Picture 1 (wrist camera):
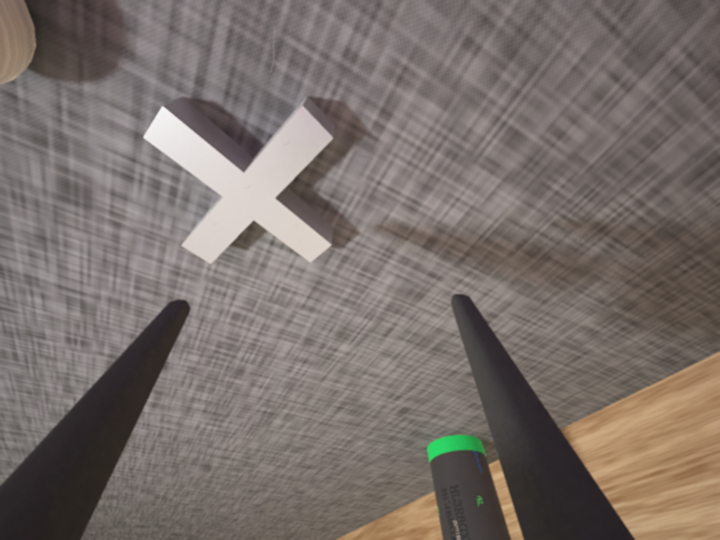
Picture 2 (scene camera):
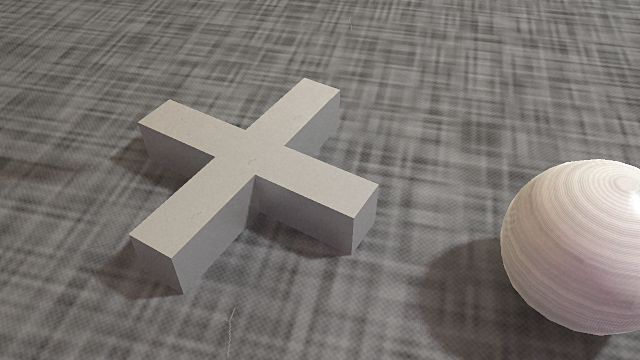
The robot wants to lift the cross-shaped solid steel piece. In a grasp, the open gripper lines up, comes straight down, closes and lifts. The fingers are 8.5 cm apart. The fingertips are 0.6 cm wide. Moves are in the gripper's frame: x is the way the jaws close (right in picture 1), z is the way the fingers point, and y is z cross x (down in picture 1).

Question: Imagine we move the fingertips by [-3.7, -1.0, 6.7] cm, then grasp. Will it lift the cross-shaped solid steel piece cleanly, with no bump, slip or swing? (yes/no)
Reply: yes

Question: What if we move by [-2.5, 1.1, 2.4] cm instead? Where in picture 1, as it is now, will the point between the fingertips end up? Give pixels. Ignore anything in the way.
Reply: [266, 280]

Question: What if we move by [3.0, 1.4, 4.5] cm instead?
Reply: [395, 253]

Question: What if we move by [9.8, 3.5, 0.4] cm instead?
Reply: [568, 352]

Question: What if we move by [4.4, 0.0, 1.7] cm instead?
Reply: [445, 267]

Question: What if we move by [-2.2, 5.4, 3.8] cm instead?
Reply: [292, 323]

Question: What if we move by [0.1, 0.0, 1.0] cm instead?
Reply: [325, 281]

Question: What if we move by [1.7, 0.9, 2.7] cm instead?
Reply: [369, 270]

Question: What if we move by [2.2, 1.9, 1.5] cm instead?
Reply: [382, 309]
